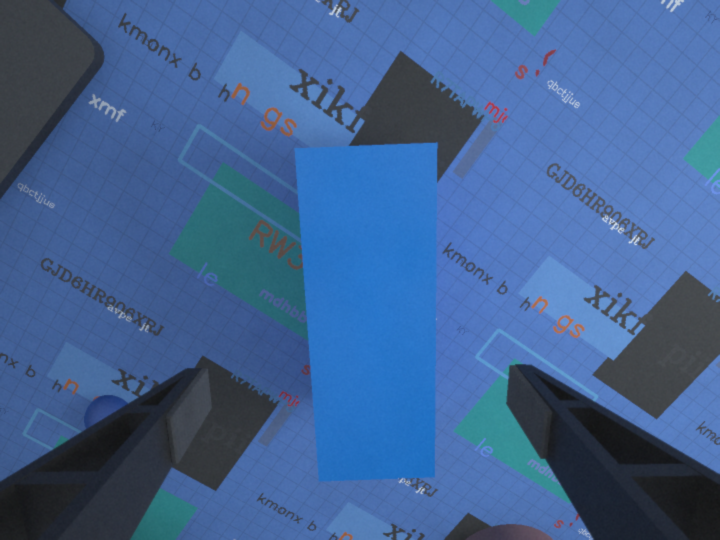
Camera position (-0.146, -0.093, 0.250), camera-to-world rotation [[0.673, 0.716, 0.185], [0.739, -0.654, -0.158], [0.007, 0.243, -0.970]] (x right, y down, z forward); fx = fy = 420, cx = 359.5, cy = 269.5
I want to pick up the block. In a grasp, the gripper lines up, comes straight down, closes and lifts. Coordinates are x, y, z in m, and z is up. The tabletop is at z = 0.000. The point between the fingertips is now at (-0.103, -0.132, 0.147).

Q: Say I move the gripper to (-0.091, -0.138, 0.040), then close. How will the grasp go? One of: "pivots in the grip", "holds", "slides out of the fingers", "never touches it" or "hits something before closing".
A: holds

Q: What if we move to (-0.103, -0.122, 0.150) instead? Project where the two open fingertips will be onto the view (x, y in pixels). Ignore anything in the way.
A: (233, 369) and (541, 365)

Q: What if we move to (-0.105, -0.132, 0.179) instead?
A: (143, 463) and (555, 458)

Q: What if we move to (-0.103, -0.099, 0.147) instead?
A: (298, 309) and (609, 305)

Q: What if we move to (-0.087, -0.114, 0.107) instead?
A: (313, 329) and (533, 326)
